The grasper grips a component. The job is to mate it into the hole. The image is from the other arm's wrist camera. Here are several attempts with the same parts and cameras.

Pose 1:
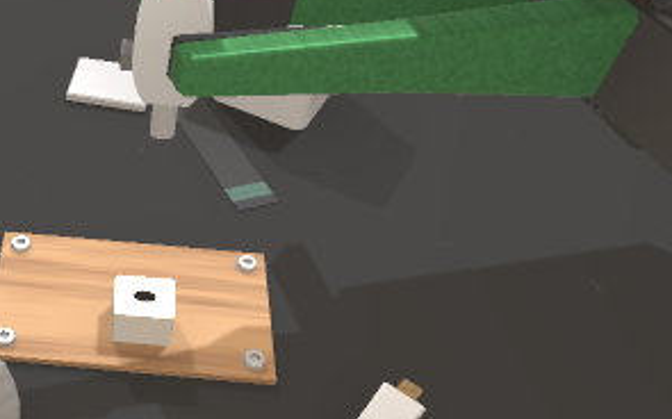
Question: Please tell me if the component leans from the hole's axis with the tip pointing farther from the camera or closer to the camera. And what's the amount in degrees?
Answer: 1° farther
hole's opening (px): (144, 296)

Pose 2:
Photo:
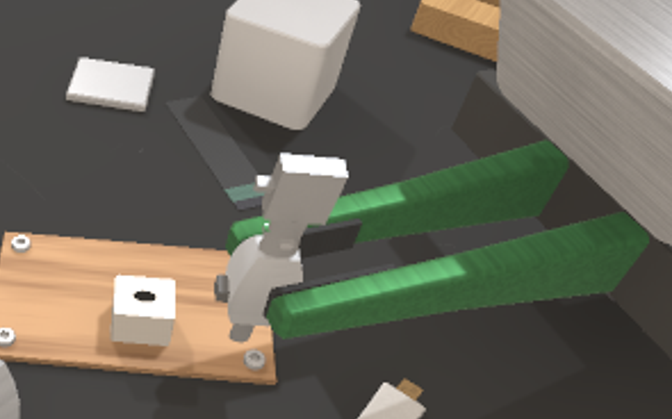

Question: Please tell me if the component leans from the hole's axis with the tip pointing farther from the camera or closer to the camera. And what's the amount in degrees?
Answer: 4° farther
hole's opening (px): (144, 296)

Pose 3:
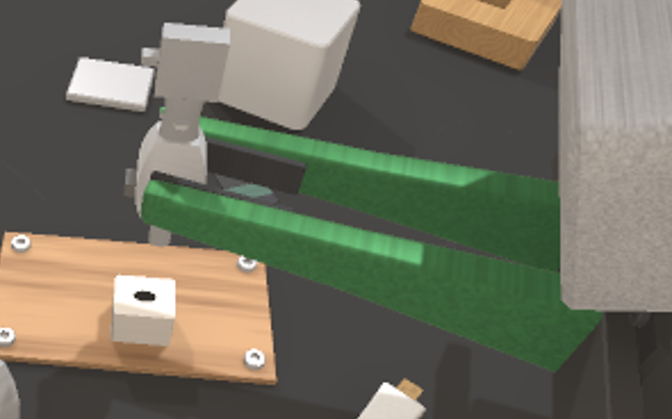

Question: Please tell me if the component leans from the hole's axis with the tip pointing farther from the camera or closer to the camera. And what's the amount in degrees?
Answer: 3° farther
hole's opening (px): (144, 296)

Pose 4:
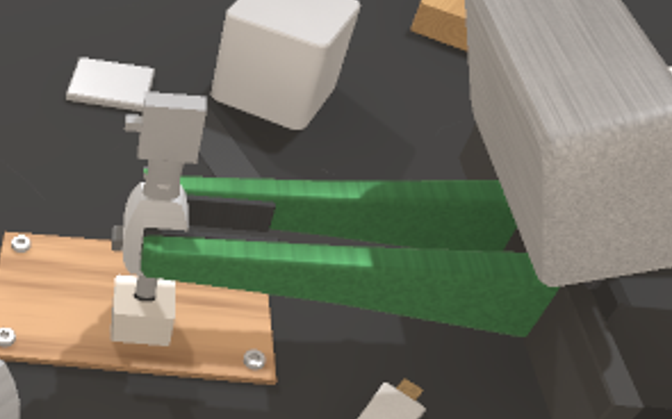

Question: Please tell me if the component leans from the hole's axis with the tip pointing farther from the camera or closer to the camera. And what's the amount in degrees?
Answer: 0°
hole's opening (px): (144, 296)

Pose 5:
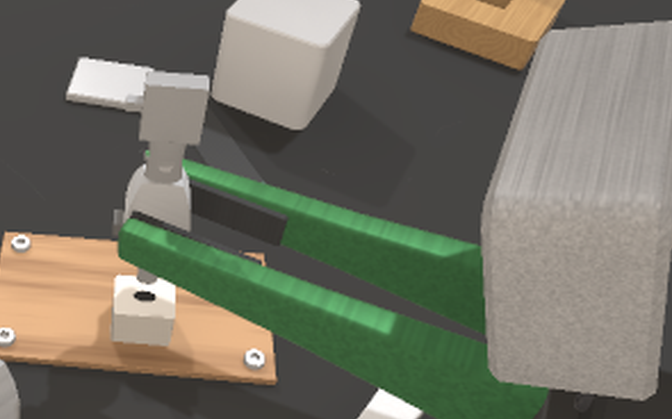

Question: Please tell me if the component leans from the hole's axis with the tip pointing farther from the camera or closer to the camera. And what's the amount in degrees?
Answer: 0°
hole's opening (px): (144, 296)

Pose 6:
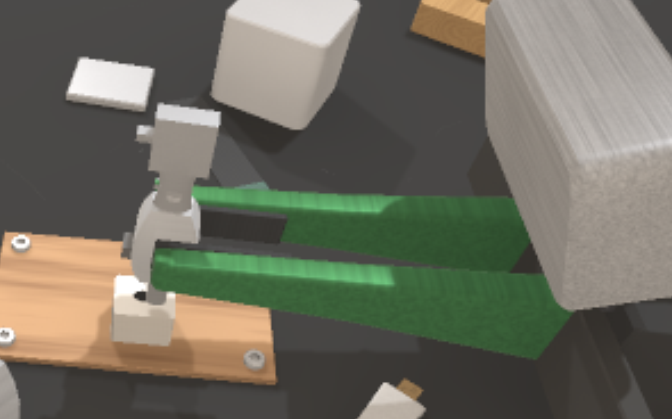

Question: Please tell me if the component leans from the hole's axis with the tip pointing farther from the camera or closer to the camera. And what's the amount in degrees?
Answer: 2° farther
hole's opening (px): (144, 296)

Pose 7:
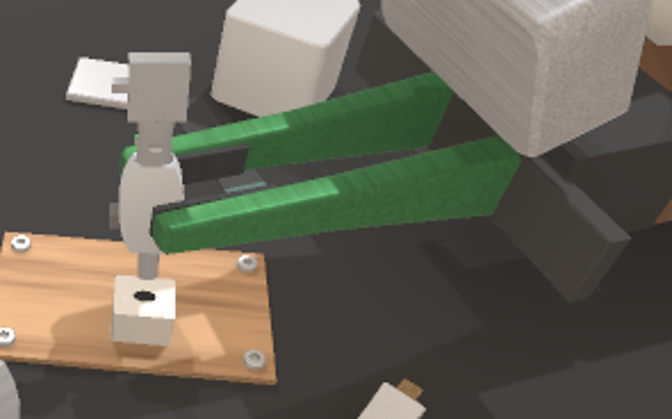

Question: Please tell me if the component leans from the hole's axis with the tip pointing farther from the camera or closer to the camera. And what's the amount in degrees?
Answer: 7° closer
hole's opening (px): (144, 296)

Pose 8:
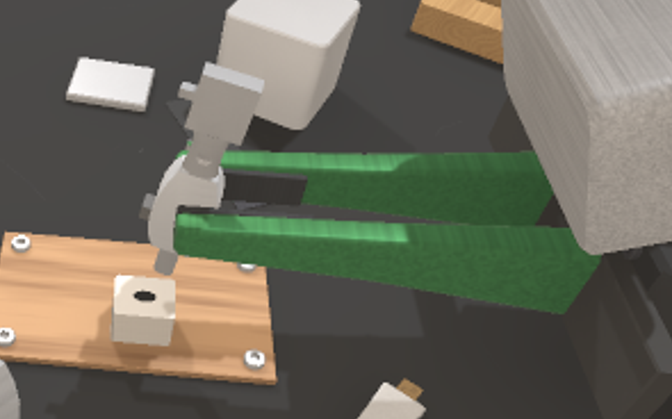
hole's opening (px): (144, 296)
